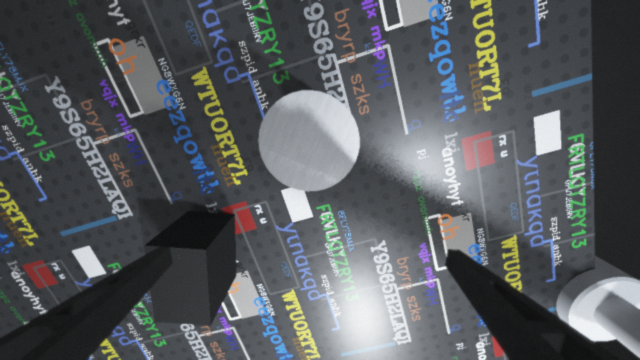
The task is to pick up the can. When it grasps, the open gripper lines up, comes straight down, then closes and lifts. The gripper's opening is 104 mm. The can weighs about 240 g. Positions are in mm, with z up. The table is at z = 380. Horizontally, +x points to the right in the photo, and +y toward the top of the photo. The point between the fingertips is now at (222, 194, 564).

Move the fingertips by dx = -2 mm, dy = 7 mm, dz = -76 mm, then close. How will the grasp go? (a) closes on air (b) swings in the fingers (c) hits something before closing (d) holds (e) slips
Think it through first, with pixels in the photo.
Open fingertips: (231, 180) and (391, 181)
Their height above the table: 109 mm
Way in: clear.
The fingers overlap it by 25 mm from their tips.
They meet a corner or a slope.
That's too steep for friction to hold.
Answer: e
